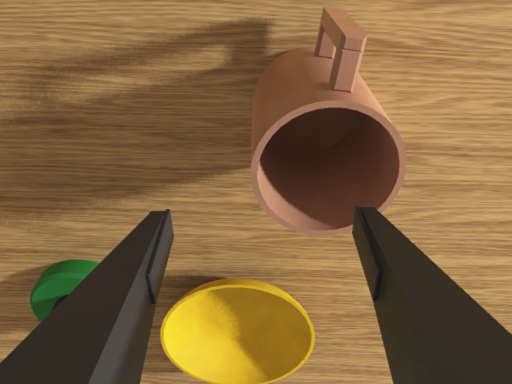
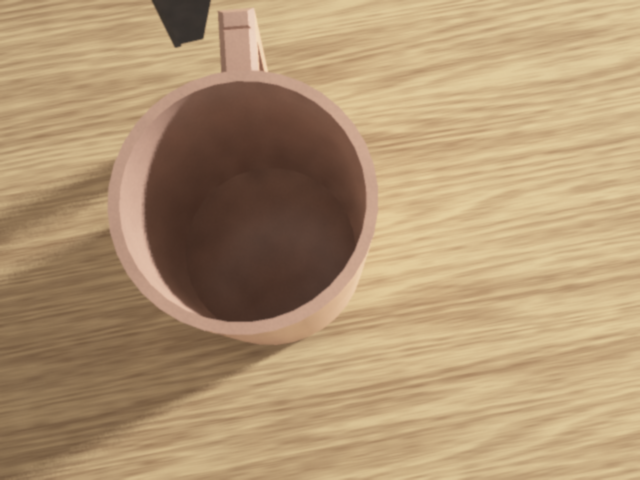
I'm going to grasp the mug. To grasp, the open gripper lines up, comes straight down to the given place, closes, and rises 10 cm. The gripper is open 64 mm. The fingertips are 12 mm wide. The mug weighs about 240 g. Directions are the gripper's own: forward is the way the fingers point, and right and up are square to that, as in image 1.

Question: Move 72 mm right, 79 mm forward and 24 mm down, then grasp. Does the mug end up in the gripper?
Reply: Yes.

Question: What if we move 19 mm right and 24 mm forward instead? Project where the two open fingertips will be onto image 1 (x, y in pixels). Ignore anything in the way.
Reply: (230, 186) and (390, 183)

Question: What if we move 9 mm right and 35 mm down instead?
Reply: (205, 292) and (366, 289)

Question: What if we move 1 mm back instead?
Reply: (171, 224) and (353, 221)

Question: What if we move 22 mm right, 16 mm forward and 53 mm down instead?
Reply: (241, 296) and (383, 294)
